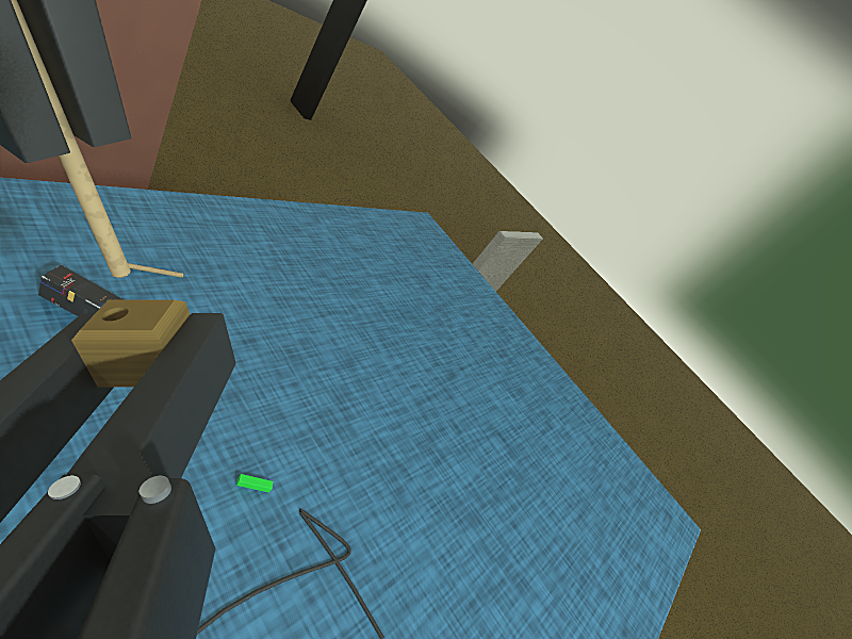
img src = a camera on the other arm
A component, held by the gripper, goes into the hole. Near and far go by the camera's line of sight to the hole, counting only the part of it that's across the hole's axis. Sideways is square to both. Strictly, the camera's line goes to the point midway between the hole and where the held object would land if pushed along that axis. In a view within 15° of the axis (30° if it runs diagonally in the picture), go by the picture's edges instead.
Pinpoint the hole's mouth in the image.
(115, 314)
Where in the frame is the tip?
(122, 274)
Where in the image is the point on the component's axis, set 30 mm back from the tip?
(75, 168)
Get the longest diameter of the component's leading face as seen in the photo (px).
14 px
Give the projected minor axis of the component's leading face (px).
6 px
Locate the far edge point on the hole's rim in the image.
(112, 308)
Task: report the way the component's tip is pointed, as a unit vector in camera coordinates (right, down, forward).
[0.00, 0.80, 0.60]
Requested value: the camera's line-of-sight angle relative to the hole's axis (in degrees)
61 degrees
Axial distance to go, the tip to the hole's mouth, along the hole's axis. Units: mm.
1.6 mm
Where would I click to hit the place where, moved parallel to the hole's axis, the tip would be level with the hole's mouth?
(124, 279)
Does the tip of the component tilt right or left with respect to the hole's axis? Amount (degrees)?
0 degrees
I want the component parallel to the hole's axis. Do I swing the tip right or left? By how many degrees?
0 degrees
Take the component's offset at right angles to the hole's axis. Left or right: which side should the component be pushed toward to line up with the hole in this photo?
left
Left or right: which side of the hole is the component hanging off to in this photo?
right
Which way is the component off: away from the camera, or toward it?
away
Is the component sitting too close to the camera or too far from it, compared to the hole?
Too far
